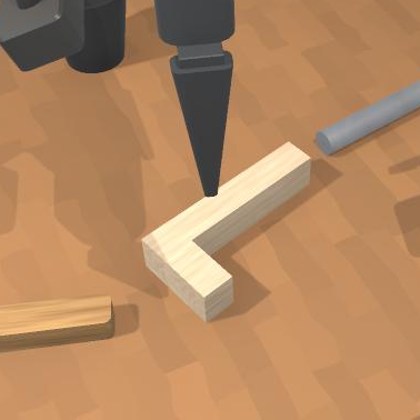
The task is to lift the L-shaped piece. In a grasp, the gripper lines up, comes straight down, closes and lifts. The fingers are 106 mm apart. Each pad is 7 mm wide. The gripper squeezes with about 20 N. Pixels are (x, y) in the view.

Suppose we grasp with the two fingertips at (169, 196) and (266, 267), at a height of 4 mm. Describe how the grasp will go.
It's held firmly, and lifts cleanly.
